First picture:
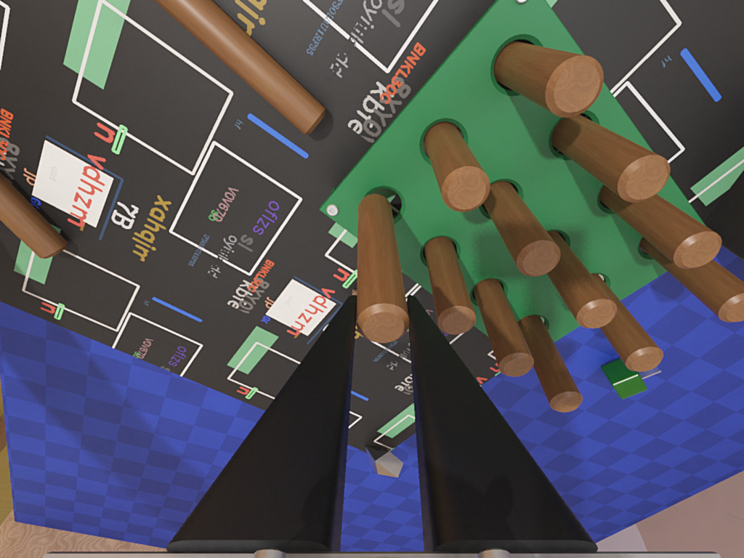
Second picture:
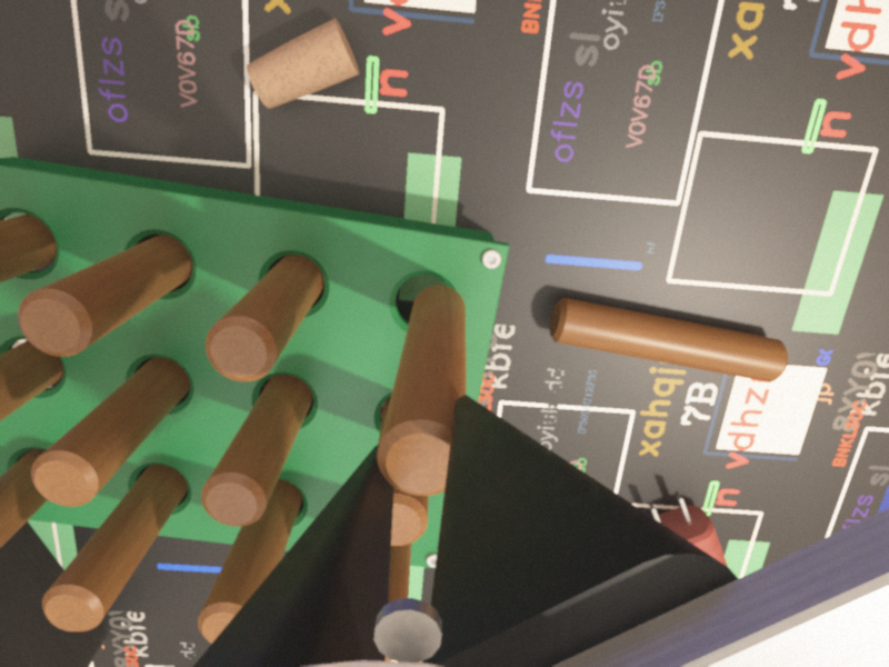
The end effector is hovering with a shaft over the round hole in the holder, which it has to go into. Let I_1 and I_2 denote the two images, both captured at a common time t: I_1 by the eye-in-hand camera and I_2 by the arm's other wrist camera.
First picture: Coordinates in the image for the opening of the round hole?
[383, 206]
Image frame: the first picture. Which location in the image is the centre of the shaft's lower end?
[374, 208]
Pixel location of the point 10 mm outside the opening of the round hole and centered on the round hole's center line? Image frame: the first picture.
[383, 214]
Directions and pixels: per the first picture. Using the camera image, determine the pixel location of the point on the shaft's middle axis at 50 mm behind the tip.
[378, 256]
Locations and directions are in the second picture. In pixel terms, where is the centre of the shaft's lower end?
[439, 308]
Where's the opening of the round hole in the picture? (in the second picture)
[424, 304]
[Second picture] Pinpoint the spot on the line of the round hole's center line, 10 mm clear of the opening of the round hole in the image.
[423, 313]
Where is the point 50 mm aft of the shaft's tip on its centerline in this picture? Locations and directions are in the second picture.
[432, 368]
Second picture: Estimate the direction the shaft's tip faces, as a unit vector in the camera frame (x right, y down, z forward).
[0.03, -0.36, 0.93]
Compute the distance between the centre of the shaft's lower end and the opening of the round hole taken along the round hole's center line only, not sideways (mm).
7.0 mm
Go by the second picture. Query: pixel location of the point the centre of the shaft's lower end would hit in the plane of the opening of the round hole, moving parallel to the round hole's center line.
[439, 302]
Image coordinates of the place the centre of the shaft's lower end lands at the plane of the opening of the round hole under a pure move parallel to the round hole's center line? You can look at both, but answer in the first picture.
[374, 203]
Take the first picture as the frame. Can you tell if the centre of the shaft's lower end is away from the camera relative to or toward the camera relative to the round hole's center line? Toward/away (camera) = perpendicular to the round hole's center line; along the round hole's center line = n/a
Toward
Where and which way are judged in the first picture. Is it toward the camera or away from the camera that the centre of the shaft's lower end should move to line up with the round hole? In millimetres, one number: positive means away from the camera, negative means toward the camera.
+2.3
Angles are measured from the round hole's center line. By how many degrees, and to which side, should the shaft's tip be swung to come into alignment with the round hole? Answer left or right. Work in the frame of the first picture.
3 degrees, right
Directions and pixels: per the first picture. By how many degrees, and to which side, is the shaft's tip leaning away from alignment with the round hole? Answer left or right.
3 degrees, left
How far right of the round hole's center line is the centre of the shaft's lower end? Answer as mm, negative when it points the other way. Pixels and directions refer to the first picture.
-5.0
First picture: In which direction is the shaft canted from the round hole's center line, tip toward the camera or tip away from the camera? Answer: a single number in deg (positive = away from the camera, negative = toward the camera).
0
